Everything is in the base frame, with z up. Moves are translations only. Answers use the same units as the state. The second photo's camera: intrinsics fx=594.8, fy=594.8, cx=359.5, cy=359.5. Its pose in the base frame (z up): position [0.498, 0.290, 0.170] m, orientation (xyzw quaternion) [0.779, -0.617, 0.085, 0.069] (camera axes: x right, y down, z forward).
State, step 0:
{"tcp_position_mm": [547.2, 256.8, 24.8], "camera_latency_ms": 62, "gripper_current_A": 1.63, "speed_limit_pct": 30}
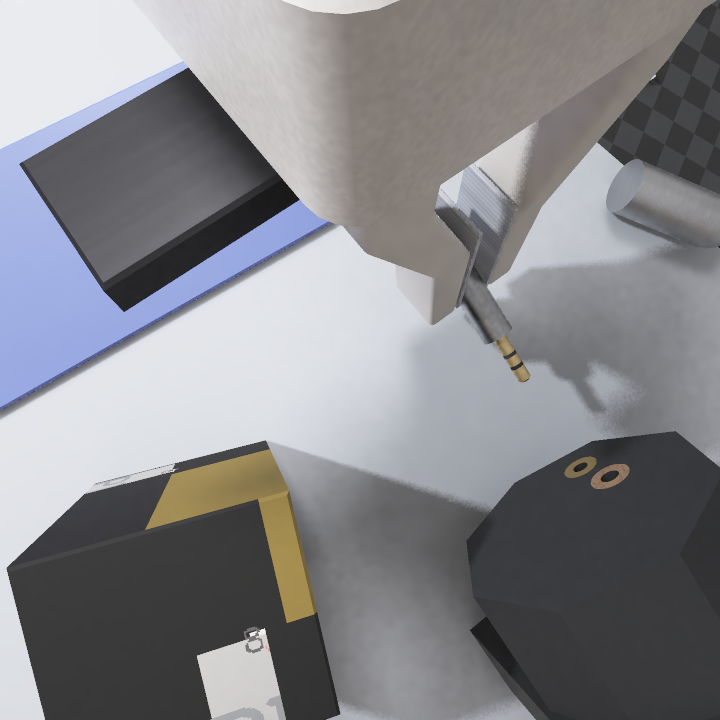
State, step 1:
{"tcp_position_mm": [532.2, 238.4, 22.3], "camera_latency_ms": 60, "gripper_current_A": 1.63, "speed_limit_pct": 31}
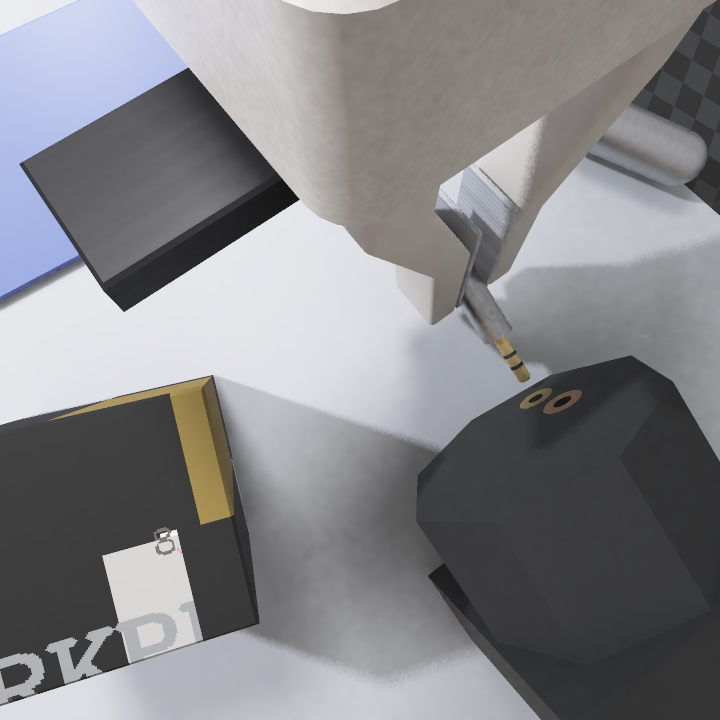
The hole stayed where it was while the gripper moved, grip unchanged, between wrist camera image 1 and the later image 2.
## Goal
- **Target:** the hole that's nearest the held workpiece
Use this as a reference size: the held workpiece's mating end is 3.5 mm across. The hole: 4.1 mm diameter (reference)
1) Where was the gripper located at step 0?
[547.2, 256.8, 24.8]
